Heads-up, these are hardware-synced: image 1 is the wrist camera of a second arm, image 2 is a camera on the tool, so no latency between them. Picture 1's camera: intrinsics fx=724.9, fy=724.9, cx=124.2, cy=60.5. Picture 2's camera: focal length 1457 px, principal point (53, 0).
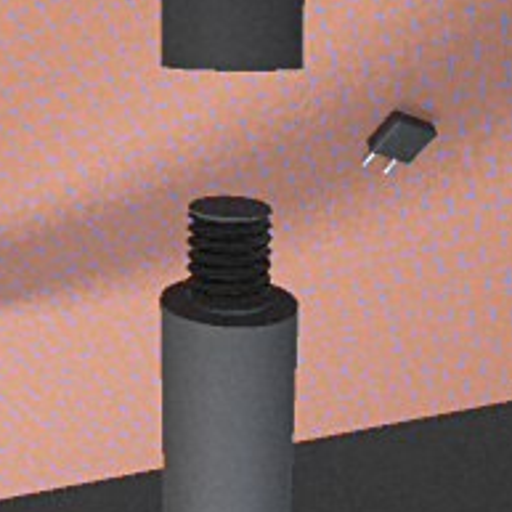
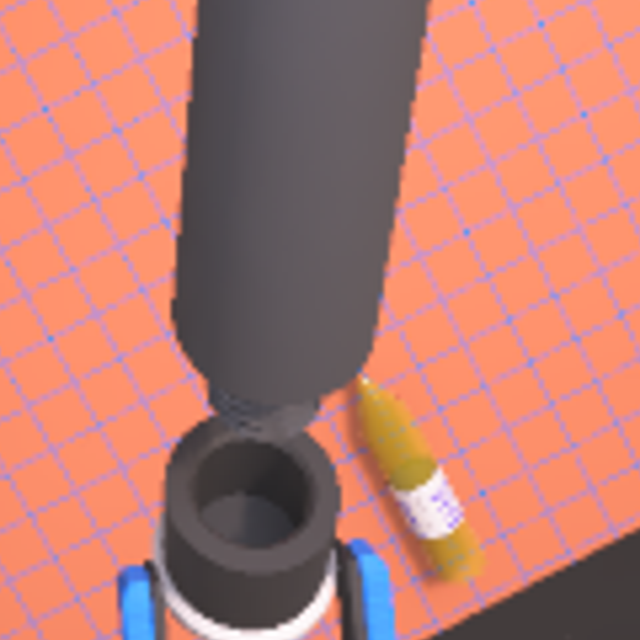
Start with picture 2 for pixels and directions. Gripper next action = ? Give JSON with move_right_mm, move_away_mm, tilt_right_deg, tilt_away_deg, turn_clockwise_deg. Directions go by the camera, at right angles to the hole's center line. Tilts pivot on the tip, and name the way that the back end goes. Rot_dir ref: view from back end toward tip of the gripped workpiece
{"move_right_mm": 0.0, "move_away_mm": 0.0, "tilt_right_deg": 0, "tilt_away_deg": 0, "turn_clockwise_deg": 0}

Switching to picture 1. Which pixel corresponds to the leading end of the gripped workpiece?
(229, 204)

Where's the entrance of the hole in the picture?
(231, 66)

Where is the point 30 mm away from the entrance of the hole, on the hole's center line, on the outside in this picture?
(229, 227)

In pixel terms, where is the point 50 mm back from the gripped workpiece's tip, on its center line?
(226, 466)

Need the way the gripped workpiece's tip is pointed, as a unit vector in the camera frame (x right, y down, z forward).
[0.00, -1.00, -0.05]

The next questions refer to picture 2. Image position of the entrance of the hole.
(252, 487)

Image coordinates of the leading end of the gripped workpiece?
(263, 392)

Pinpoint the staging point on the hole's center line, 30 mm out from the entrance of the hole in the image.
(265, 374)

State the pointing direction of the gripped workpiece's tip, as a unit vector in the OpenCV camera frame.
[0.03, 0.73, 0.68]

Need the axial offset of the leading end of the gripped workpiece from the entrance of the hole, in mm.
25.6 mm

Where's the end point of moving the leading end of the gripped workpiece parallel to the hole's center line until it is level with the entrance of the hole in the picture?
(252, 487)

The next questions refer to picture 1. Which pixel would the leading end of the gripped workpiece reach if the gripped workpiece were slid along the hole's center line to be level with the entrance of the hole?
(231, 66)

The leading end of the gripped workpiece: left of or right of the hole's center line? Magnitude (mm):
0.0 mm
